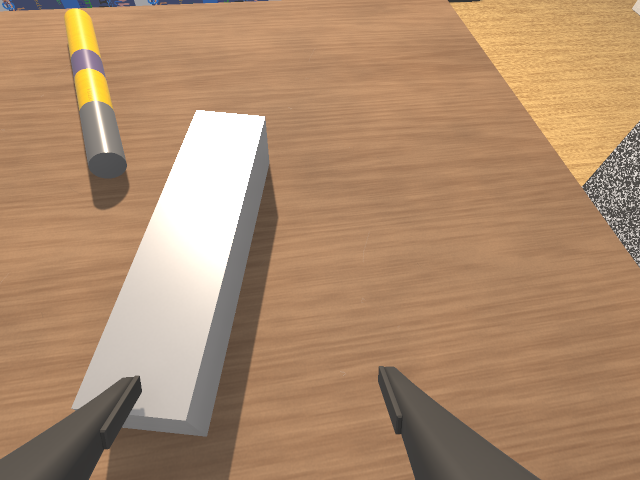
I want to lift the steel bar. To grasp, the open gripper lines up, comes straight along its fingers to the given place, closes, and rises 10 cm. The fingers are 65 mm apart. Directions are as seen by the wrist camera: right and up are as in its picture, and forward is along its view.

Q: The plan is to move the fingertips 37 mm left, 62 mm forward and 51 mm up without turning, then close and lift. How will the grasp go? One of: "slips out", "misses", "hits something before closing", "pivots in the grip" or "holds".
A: holds

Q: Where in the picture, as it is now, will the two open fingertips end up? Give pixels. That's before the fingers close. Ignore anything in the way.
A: (121, 211) and (273, 209)

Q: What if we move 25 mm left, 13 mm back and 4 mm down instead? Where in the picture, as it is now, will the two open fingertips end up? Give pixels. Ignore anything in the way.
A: (14, 421) and (287, 408)
